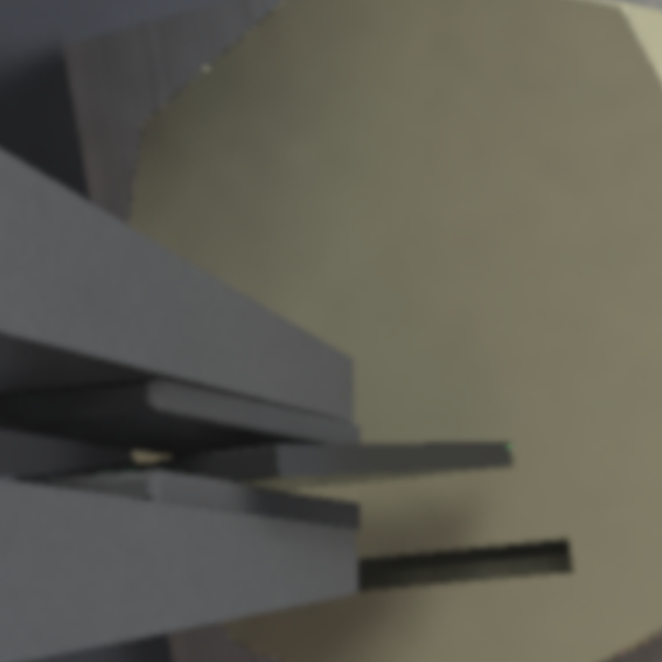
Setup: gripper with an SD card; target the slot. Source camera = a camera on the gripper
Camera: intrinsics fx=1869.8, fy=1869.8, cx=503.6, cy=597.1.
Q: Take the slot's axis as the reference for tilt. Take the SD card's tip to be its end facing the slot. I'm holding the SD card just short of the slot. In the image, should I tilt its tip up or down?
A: Up
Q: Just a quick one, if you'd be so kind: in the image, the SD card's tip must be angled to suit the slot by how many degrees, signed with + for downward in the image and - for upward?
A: -5.9°
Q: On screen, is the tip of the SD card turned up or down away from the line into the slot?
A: down
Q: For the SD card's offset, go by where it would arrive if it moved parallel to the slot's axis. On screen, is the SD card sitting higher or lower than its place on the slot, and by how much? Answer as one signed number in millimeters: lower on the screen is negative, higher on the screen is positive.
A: +9.2 mm
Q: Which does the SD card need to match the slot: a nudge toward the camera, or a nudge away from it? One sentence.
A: It needs a nudge toward the camera.
